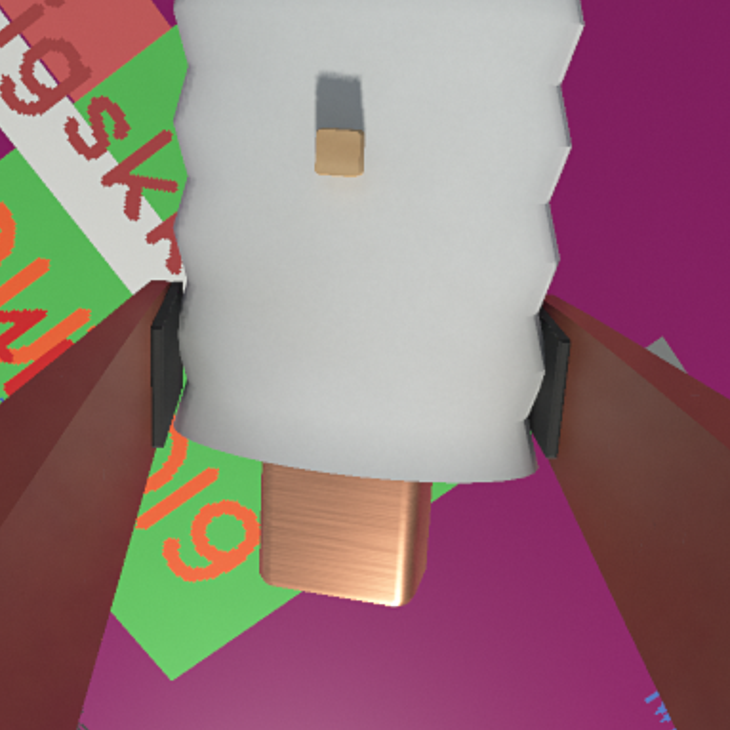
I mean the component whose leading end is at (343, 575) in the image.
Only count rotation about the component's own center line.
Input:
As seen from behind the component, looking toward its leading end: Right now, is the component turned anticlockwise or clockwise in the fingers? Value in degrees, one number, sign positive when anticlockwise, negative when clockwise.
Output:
-17
